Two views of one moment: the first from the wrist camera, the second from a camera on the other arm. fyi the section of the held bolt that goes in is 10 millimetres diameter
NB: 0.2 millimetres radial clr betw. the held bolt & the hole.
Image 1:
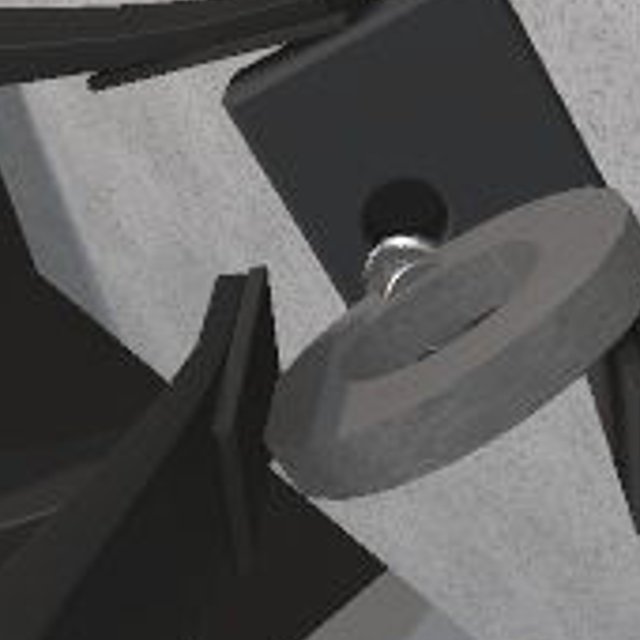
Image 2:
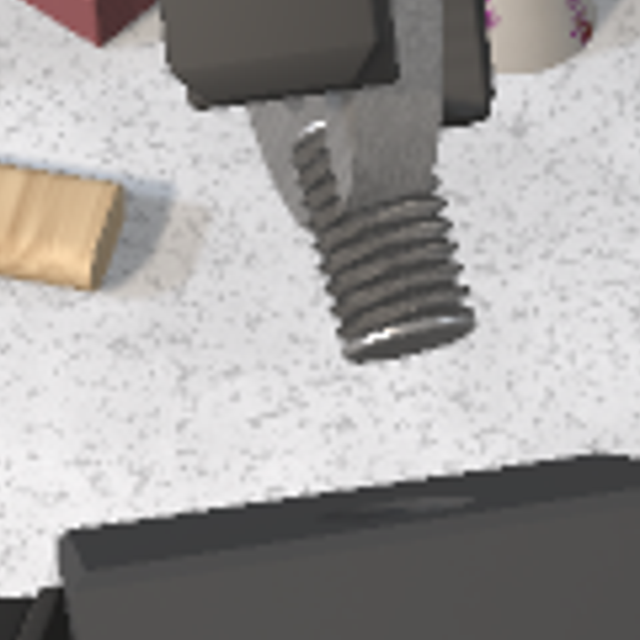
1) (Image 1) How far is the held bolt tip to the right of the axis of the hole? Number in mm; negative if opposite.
-0.4
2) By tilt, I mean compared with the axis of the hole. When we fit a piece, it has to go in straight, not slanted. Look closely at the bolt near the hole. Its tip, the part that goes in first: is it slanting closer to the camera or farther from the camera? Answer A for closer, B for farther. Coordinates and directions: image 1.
B
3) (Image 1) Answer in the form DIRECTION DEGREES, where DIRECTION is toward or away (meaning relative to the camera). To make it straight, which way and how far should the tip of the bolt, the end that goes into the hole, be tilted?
toward 9.4
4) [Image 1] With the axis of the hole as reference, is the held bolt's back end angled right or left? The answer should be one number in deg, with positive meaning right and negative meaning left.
8.6
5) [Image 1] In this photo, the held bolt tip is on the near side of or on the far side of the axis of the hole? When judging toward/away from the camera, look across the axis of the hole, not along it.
Far side
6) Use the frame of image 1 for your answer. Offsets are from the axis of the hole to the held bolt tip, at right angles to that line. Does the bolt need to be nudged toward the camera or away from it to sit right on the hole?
Toward it
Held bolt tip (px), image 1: (405, 275)
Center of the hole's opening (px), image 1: (406, 221)
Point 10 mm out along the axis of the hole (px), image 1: (407, 248)
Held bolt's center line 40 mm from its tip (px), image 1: (480, 363)
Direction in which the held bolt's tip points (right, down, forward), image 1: [-0.20, -0.16, 0.97]
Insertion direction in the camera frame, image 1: [-0.06, -0.33, 0.94]
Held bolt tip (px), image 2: (410, 344)
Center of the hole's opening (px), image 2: (395, 508)
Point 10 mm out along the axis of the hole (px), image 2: (376, 367)
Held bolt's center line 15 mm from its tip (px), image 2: (358, 140)
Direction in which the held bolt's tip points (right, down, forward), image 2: [0.25, 0.97, -0.08]
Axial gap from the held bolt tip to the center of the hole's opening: 11.3 mm
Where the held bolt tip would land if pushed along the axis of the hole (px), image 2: (431, 505)
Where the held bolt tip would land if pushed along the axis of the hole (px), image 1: (404, 242)
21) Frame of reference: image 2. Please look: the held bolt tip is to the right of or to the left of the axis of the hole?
Right
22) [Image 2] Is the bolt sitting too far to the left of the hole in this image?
No
